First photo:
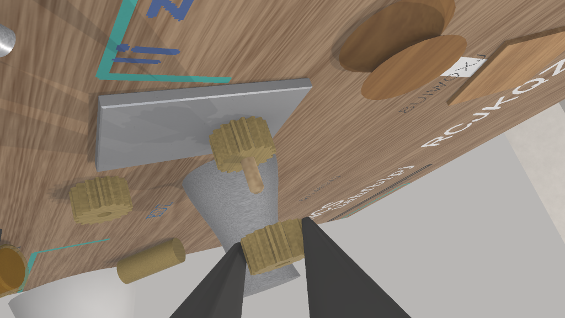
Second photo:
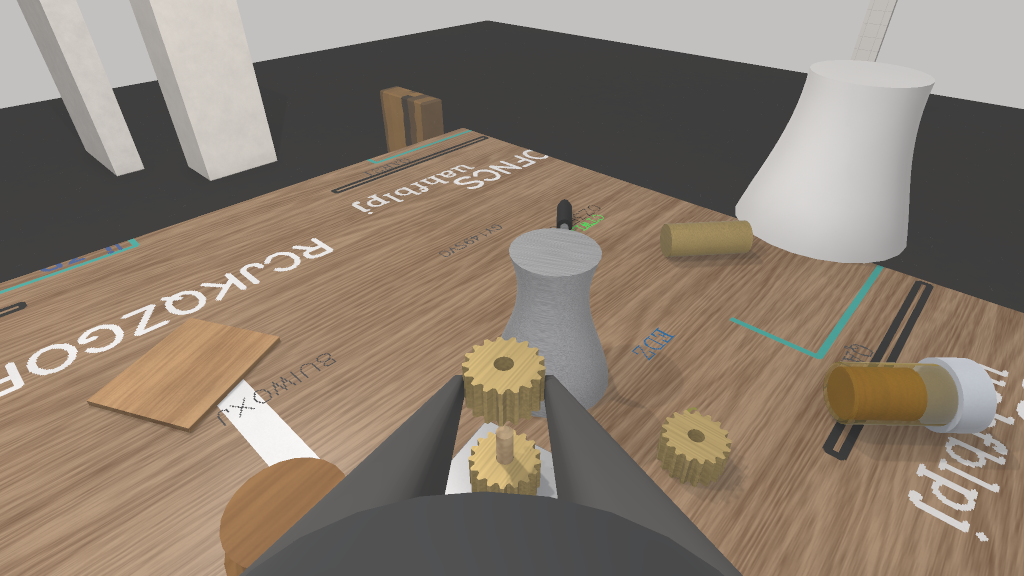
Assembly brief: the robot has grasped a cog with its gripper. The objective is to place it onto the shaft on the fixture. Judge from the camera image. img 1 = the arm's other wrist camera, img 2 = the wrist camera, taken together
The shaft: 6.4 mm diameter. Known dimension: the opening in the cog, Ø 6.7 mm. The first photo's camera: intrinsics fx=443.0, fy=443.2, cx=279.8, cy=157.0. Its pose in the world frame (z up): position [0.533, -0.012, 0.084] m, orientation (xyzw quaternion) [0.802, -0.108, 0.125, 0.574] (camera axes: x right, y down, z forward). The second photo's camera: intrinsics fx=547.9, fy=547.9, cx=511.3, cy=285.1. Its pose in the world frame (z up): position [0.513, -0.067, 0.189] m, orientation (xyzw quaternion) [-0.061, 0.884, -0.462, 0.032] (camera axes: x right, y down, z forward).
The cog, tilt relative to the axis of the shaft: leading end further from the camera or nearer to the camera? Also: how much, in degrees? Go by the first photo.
0 degrees
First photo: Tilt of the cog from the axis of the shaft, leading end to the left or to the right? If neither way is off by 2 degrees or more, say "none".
none
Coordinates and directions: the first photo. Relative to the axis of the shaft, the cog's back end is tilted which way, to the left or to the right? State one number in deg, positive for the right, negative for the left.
0
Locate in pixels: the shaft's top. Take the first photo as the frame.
(258, 192)
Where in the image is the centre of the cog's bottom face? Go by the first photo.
(271, 230)
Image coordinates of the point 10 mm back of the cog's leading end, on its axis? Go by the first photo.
(278, 253)
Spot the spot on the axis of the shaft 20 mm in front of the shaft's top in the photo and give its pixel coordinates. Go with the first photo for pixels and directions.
(273, 236)
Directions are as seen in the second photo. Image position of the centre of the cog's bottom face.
(504, 395)
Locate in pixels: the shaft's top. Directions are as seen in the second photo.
(504, 429)
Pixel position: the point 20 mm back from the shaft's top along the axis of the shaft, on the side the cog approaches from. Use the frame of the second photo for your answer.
(504, 389)
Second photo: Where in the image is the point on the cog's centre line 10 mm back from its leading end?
(503, 373)
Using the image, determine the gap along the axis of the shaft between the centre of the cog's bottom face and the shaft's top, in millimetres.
17.3 mm
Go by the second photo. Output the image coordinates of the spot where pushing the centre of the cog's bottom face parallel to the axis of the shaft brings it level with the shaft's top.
(504, 429)
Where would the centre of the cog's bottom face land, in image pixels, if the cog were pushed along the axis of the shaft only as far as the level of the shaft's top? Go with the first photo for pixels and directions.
(258, 192)
